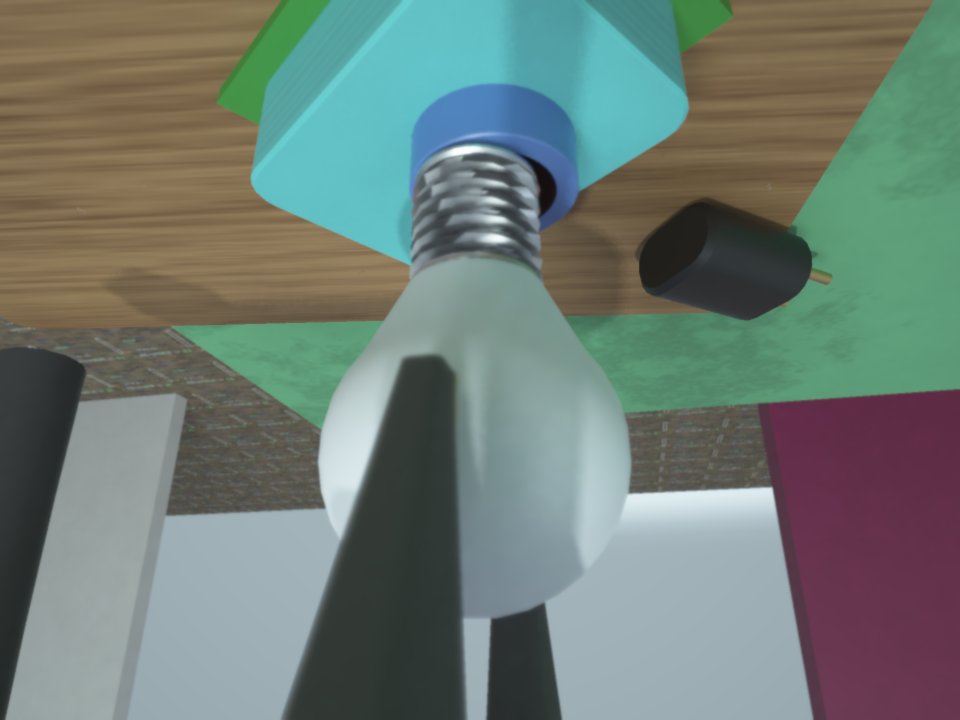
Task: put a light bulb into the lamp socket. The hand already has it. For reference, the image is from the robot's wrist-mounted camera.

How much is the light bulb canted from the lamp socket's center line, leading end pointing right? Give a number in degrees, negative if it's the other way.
0
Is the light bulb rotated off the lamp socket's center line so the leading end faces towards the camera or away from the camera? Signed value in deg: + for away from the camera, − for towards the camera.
0
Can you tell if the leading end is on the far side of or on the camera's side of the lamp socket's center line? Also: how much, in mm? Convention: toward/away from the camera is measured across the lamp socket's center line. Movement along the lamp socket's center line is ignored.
camera's side, 5.3 mm
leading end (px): (476, 184)
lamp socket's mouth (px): (493, 194)
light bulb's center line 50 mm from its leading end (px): (475, 415)
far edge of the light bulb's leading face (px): (476, 218)
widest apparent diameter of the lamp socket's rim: 126 px
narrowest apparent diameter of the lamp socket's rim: 80 px
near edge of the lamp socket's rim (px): (494, 150)
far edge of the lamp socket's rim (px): (493, 230)
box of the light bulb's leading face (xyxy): [418, 144, 533, 218]
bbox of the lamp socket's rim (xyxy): [430, 150, 556, 230]
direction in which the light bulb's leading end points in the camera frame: [0.00, -0.92, 0.40]
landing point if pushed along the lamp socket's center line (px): (476, 178)
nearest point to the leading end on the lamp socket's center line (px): (493, 199)
